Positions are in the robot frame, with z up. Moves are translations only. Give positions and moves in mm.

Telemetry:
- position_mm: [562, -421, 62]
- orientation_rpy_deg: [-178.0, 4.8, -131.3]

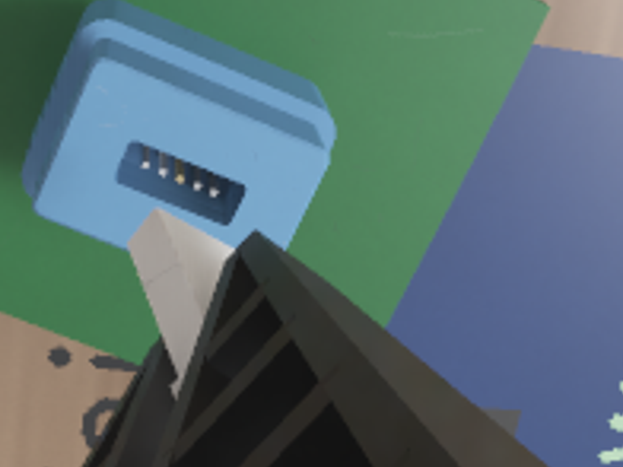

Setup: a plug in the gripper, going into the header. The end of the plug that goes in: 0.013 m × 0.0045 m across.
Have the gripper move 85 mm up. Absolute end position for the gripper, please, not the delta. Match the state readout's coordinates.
[562, -421, 147]
